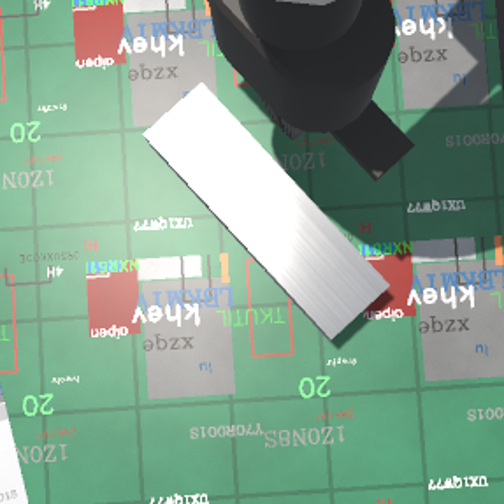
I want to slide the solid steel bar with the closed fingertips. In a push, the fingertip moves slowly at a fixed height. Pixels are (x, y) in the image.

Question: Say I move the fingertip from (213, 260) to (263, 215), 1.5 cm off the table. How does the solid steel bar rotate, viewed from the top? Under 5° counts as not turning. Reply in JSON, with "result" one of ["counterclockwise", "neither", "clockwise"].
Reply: {"result": "neither"}
